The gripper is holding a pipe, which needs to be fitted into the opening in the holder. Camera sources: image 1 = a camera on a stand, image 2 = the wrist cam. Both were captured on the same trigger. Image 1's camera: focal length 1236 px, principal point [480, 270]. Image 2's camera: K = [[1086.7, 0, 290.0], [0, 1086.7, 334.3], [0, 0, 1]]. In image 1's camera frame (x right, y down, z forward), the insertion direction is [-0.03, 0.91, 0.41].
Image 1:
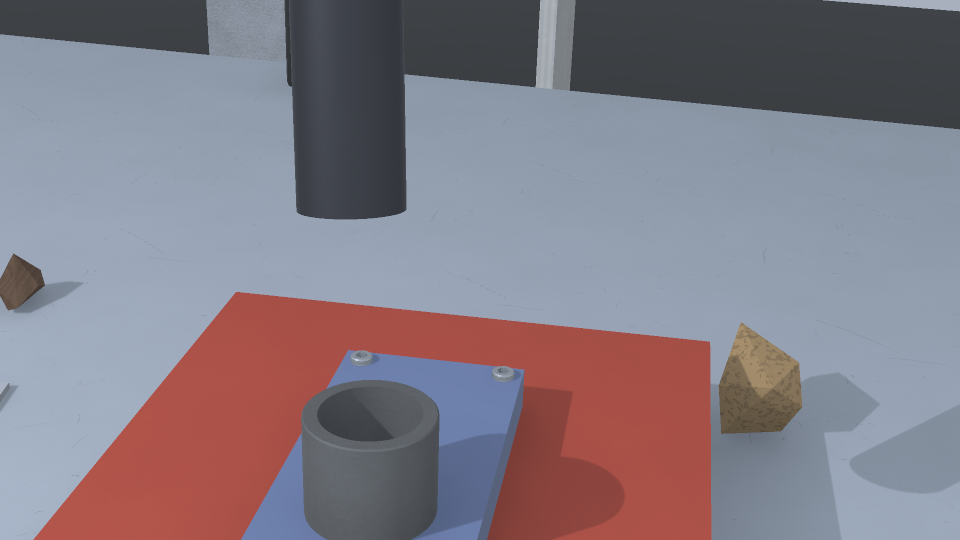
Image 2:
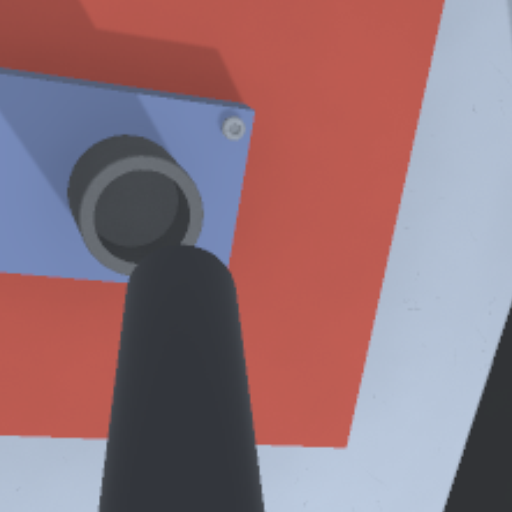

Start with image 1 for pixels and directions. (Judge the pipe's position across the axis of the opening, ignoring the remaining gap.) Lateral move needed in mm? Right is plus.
3.9 mm

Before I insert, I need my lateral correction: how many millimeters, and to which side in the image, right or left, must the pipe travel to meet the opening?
3.9 mm, right

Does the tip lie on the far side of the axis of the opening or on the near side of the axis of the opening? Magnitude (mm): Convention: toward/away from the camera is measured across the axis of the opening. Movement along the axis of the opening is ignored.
far side, 0.6 mm

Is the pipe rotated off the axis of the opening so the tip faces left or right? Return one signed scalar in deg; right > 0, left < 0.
1

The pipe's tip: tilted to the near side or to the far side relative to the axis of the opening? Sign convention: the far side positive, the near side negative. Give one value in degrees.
-12

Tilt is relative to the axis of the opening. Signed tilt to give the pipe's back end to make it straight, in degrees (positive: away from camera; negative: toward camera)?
-12°

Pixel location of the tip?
[351, 209]

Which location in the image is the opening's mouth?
[370, 413]

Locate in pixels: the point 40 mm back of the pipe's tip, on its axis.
[346, 18]

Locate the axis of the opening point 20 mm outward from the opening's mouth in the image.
[370, 335]

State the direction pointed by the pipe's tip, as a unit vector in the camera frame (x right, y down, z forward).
[0.00, 0.98, 0.22]

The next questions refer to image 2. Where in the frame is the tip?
[181, 296]

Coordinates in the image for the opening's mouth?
[142, 217]

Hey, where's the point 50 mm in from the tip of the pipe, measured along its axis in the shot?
[181, 404]

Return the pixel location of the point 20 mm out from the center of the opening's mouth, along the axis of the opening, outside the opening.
[156, 239]

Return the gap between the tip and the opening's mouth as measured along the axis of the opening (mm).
50.1 mm

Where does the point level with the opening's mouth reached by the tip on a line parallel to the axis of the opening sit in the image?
[141, 232]

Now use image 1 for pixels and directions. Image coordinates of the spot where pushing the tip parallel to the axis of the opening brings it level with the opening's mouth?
[353, 411]
